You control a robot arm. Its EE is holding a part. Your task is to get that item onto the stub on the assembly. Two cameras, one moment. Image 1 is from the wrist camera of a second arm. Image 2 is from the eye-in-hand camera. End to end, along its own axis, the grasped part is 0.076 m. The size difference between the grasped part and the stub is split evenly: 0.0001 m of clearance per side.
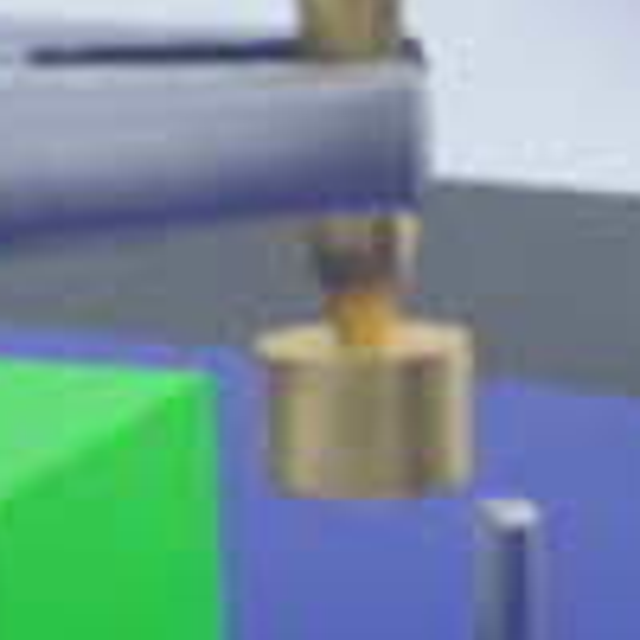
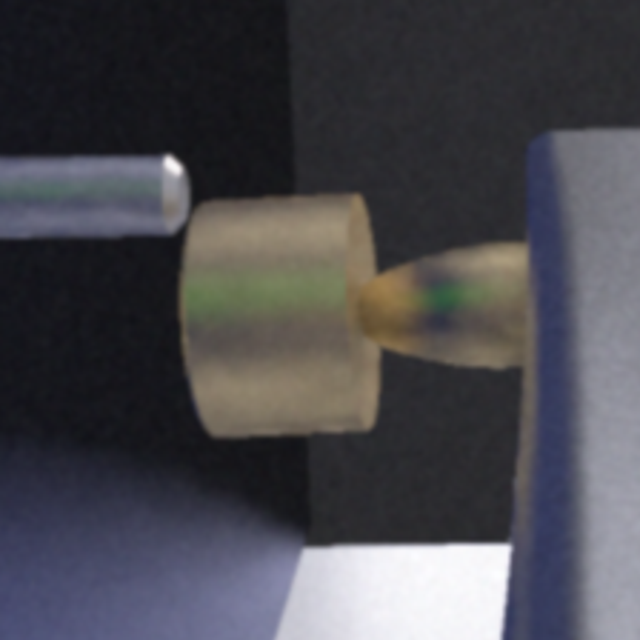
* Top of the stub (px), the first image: (505, 504)
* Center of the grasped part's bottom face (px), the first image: (366, 479)
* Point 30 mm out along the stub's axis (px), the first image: (499, 124)
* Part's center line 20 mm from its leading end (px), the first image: (358, 223)
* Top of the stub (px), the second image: (183, 195)
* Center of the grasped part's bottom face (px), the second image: (209, 319)
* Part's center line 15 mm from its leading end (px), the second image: (421, 308)
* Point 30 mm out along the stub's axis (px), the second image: (589, 188)
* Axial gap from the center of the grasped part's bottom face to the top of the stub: 2.9 mm
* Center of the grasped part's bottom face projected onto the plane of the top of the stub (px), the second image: (167, 320)
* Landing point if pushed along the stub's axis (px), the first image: (367, 515)

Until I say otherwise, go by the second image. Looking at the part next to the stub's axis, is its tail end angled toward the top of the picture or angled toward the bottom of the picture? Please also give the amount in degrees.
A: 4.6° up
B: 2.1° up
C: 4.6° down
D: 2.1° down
B

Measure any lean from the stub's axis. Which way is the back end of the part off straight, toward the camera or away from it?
Toward the camera, by 2.3°.

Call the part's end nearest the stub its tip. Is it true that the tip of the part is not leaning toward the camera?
Yes

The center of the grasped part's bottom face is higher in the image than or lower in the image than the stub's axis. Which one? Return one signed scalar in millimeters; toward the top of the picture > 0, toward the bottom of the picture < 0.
-9.0

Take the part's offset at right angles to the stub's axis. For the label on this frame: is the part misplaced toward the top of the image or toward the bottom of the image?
Bottom

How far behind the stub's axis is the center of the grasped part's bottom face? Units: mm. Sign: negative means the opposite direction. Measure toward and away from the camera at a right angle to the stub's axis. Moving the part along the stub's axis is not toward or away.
-6.4

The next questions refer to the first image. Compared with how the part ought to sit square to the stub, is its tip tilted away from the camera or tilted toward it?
Toward it

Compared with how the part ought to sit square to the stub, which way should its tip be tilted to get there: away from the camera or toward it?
Away from the camera

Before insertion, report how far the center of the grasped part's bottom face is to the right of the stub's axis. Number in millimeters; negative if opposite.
-10.8
